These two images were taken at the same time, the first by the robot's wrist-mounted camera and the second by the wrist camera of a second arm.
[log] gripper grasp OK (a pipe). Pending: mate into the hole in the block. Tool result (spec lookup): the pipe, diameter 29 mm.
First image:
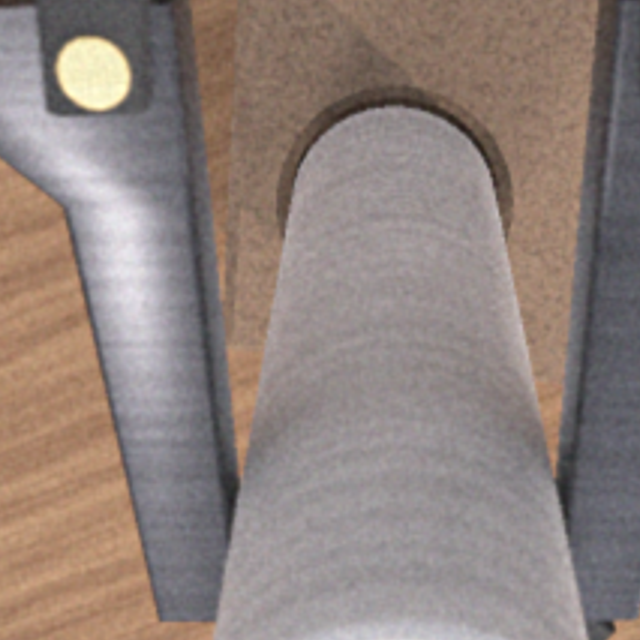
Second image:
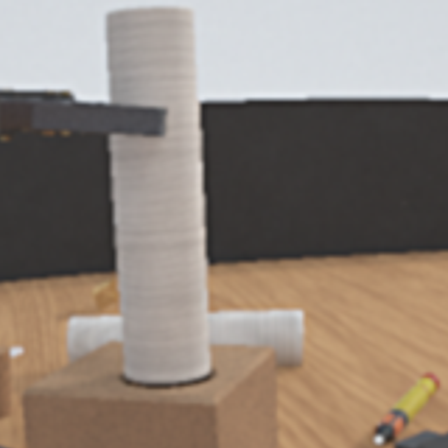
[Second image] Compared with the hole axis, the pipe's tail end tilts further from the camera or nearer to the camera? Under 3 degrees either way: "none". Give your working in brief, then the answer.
If it were straight, the pipe would be seen about 75° from end-on
It's seen about 75° from end-on
Its tail end leans 75 - 75 = 0°
Answer: none
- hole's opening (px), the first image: (394, 208)
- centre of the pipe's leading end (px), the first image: (393, 211)
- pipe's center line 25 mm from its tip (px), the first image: (394, 276)
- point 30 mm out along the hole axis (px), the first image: (394, 287)
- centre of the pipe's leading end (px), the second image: (167, 371)
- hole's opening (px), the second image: (168, 375)
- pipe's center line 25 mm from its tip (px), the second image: (163, 299)
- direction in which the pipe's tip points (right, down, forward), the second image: [0.04, 0.94, 0.33]
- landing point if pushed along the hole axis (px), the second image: (167, 375)
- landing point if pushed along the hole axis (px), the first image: (393, 208)
